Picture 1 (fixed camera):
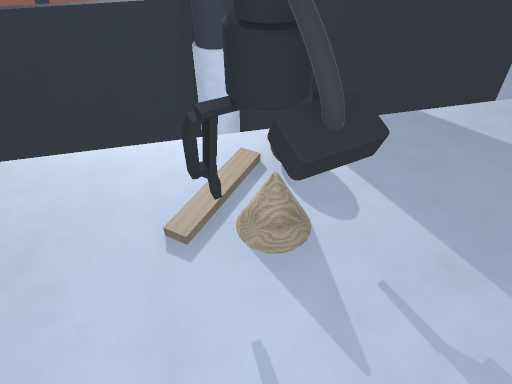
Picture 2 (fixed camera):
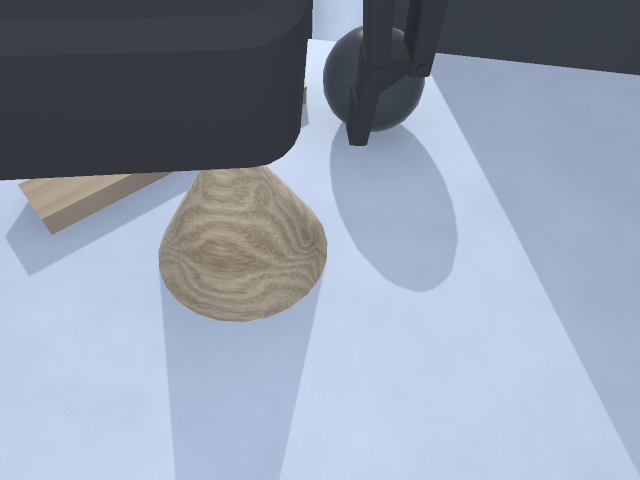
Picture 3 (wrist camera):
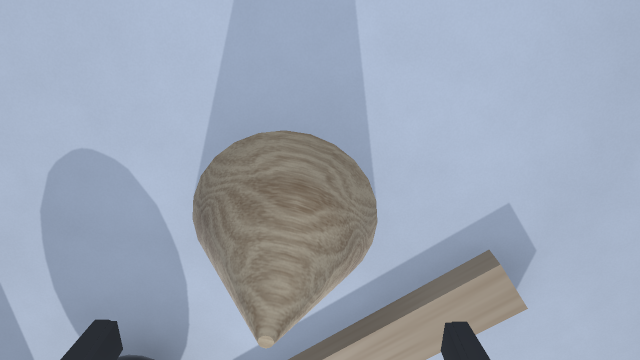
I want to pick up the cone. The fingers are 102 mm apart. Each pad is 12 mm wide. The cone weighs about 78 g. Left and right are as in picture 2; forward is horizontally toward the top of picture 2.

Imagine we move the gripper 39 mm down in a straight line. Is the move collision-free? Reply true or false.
true
